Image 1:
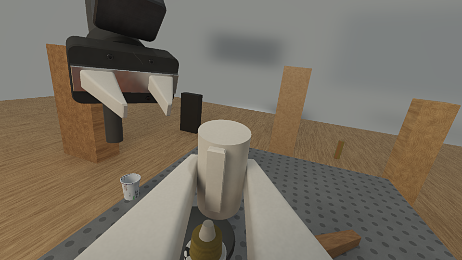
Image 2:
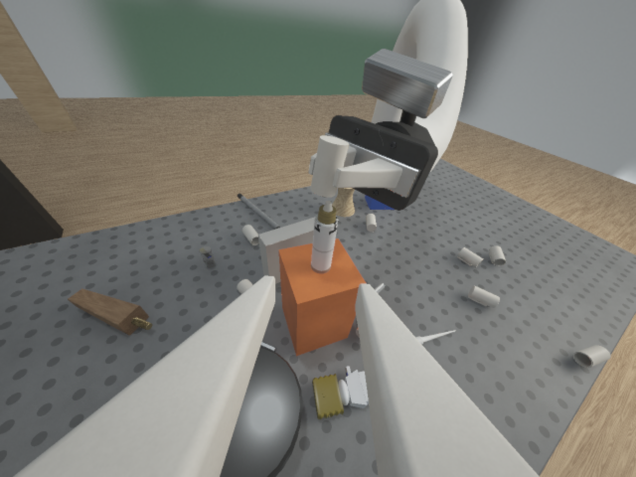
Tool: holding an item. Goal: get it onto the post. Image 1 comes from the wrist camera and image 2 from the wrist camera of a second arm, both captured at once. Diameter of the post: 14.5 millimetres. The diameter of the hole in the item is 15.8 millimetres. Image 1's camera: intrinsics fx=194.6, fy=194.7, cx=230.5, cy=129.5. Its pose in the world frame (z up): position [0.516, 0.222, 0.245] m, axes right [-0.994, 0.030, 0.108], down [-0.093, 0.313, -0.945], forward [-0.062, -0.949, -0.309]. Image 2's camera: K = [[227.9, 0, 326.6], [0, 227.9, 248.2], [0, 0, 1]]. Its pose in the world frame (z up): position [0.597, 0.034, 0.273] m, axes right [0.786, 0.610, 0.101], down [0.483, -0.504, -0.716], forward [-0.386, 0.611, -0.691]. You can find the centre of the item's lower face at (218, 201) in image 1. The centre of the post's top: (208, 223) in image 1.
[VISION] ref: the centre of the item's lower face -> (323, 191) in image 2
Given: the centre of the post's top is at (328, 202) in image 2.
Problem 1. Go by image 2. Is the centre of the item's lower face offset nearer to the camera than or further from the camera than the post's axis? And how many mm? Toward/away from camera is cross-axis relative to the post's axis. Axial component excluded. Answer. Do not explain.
Nearer, 0.6 mm
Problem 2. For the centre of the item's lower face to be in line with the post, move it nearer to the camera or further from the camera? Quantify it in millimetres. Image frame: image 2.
Further, 0.6 mm
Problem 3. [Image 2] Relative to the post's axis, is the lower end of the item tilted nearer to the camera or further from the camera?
Nearer
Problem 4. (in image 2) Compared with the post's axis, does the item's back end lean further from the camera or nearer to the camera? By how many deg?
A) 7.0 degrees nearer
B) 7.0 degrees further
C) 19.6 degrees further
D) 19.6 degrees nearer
B
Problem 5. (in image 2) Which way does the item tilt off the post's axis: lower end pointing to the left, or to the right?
Left
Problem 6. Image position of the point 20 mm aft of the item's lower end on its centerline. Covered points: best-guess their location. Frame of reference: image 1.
(222, 164)
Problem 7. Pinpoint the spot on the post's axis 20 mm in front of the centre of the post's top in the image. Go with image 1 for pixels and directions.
(211, 182)
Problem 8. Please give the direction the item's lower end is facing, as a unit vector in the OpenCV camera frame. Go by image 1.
[-0.09, 0.88, 0.46]
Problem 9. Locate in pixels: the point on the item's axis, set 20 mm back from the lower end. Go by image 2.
(329, 163)
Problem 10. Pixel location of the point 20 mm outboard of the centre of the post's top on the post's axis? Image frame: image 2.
(331, 177)
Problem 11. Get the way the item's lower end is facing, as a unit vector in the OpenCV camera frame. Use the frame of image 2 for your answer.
[-0.22, 0.78, 0.59]
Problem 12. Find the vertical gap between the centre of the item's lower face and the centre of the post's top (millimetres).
8.9 mm
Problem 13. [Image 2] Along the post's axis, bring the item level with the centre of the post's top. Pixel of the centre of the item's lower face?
(321, 202)
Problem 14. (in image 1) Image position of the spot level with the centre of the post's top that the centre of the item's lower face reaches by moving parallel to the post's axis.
(217, 218)
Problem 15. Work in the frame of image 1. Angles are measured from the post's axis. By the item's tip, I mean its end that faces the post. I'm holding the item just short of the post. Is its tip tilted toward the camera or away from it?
Away from the camera.
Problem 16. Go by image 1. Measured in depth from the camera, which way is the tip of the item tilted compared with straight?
Away from the camera
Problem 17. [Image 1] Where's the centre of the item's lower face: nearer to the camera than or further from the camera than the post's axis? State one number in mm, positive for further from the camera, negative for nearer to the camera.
3.4
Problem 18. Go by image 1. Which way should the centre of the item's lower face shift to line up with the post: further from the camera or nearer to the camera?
Nearer
